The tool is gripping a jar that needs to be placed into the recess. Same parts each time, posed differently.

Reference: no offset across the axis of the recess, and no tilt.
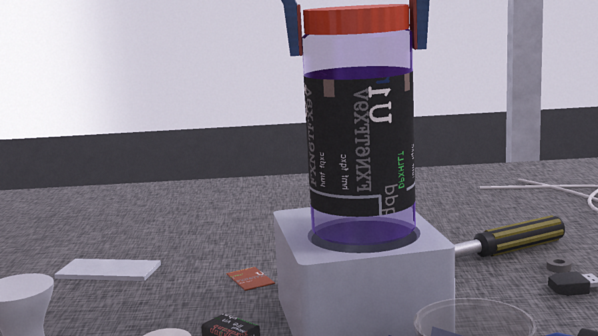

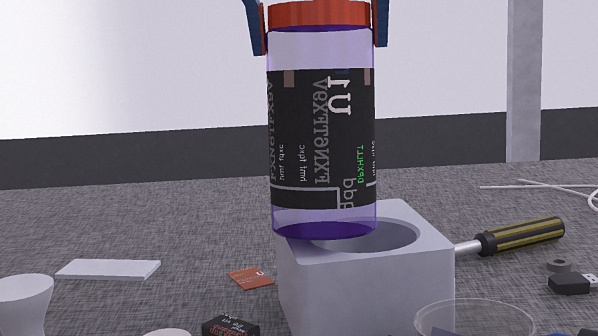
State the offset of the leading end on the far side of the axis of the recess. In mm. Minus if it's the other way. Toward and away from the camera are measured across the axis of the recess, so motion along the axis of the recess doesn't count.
-7

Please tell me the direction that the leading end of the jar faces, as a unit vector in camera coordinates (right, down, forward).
[0.03, 0.99, 0.11]

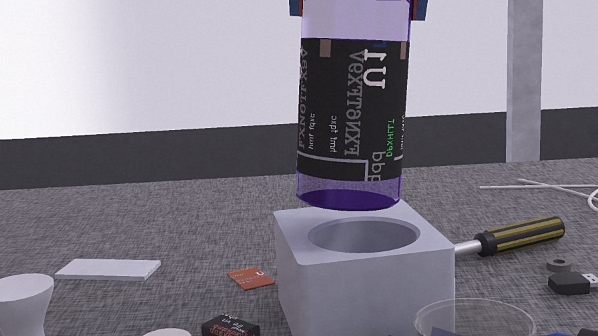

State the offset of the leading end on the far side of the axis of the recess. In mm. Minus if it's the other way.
1

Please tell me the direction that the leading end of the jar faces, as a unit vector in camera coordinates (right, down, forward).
[-0.04, 0.98, 0.19]

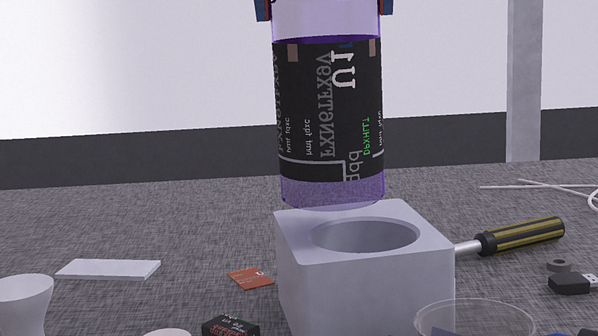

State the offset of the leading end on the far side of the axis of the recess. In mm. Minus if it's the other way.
3

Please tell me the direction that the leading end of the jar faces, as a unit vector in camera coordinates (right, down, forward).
[0.05, 0.97, 0.24]

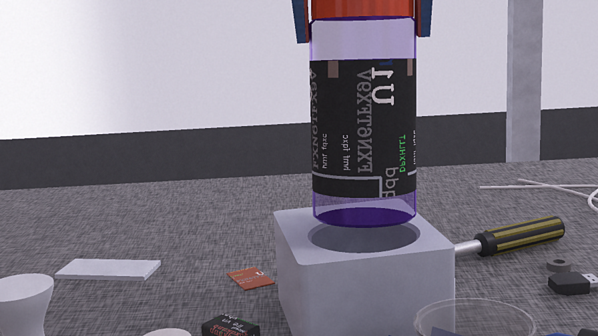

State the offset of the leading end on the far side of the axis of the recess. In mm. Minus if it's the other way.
3

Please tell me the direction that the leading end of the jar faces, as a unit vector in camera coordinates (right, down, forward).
[0.02, 0.99, 0.15]

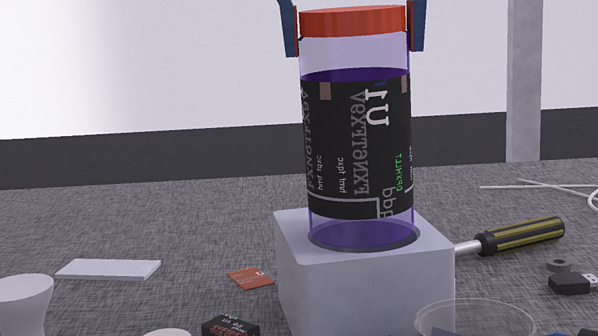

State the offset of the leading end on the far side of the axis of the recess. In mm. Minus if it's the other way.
-3

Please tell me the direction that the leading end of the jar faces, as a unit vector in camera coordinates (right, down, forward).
[0.06, 0.97, 0.25]

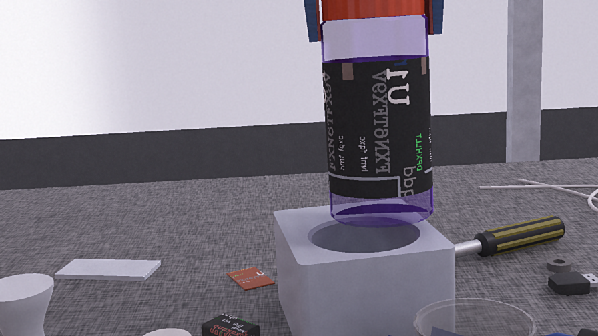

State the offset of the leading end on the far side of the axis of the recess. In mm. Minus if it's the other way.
7

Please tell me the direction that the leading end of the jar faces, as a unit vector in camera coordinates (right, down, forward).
[0.06, 0.98, 0.19]

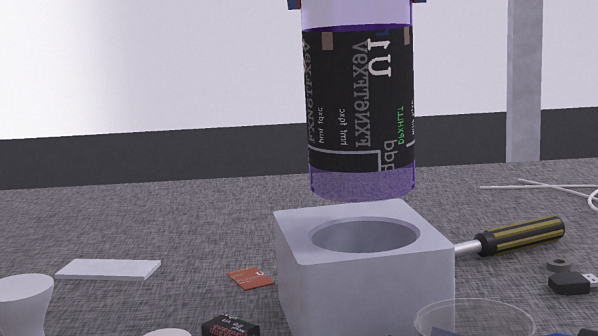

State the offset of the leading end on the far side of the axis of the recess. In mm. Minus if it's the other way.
0

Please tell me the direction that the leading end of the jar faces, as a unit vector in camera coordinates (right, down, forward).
[0.05, 0.97, 0.24]
